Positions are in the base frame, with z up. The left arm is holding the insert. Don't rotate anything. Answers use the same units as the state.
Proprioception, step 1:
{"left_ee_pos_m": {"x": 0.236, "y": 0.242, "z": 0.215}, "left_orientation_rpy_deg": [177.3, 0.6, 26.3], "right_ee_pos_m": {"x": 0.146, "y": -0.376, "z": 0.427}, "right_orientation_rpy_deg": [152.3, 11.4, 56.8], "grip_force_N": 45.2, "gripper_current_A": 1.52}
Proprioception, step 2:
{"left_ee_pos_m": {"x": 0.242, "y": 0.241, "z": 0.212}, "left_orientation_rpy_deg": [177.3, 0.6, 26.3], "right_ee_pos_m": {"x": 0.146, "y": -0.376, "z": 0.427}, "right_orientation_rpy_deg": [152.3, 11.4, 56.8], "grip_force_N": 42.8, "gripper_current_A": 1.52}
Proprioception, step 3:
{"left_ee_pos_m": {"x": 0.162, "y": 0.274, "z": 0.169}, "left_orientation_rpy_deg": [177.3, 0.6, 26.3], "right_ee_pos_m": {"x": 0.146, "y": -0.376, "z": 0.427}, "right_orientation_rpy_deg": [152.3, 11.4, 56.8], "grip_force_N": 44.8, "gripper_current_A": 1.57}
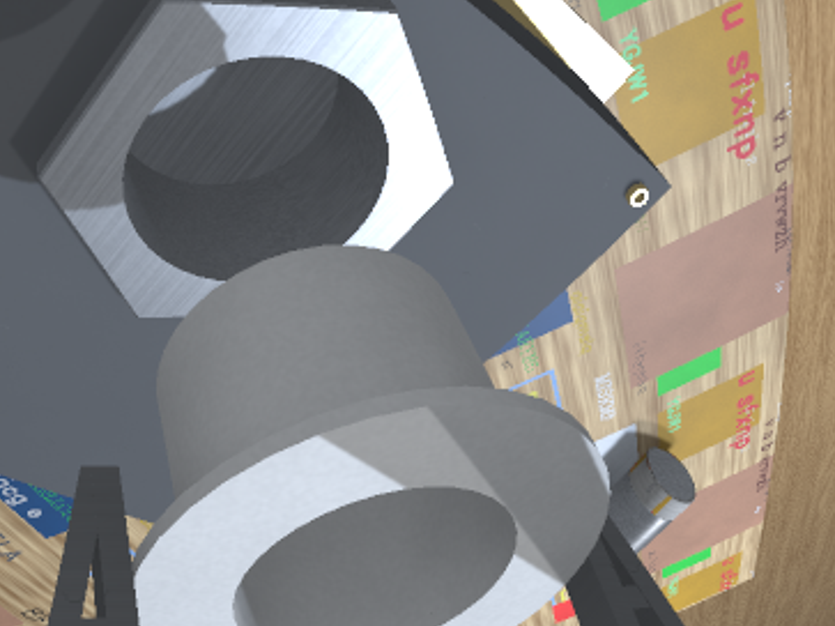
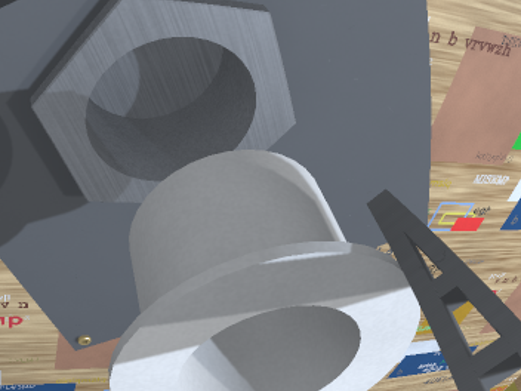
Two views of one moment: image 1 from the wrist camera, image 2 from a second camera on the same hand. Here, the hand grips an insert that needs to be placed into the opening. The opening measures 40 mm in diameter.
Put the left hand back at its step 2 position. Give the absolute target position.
{"x": 0.242, "y": 0.241, "z": 0.212}

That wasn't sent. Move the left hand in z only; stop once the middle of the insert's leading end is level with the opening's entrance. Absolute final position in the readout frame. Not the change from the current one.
{"x": 0.162, "y": 0.274, "z": 0.135}

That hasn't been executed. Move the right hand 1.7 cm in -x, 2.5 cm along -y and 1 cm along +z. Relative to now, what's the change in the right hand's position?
{"x": -0.017, "y": -0.025, "z": 0.010}
